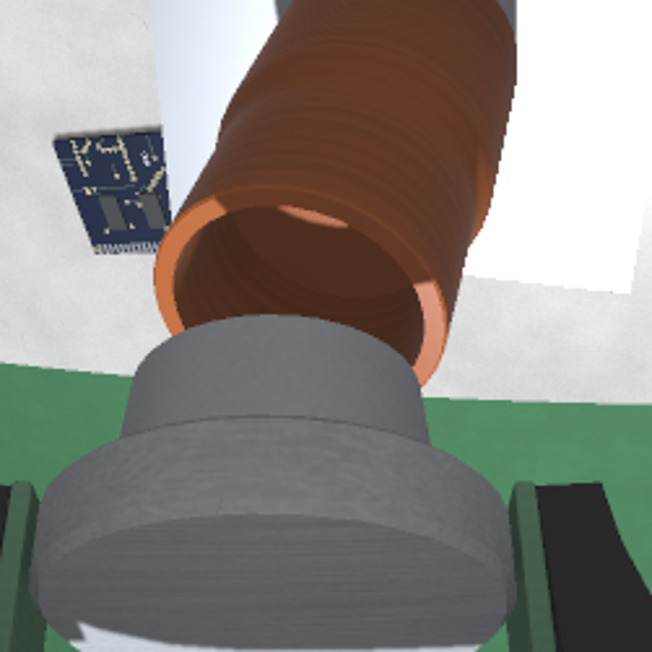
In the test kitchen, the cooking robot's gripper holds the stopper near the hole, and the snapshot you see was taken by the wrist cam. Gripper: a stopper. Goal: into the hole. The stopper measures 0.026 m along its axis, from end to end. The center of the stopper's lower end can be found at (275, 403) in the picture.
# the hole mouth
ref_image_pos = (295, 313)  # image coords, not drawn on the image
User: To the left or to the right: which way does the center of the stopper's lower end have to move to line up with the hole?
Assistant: Left
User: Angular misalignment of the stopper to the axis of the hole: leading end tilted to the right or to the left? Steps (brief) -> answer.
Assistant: Leading end at (275, 403)
20 mm back along its center line: (273, 566)
If it were straight, that would be at (221, 540)
The difference has a component of 58.6 px to the right
At about 10.15 px/mm, that's 58.6 / 10.15 = 5.8 mm
Its tail end leans asin(5.8 / 20) = 17° that way, so its leading end points to the left
So: Left
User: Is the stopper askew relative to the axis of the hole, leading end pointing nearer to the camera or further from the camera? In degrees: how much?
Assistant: Nearer, 7 degrees
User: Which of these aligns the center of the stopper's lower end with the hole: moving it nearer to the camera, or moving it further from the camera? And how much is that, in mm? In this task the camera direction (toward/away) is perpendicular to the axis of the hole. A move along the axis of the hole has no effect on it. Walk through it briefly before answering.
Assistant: Leading end at (275, 403), hole at (295, 313)
Gap along the axis ≈ 27.6 mm
Pushed straight in, it lands at (334, 254)
Its miss has a component of 69.0 px nearer to the camera
Scale that way ≈ 5.73 px/mm
Offset = 69.0 / 5.73 = 12.0 mm
So: Further, 12.0 mm
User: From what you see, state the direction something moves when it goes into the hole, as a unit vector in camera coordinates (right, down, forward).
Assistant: [0.23, -0.48, 0.85]
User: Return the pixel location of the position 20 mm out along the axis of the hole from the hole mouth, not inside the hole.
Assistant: (253, 416)
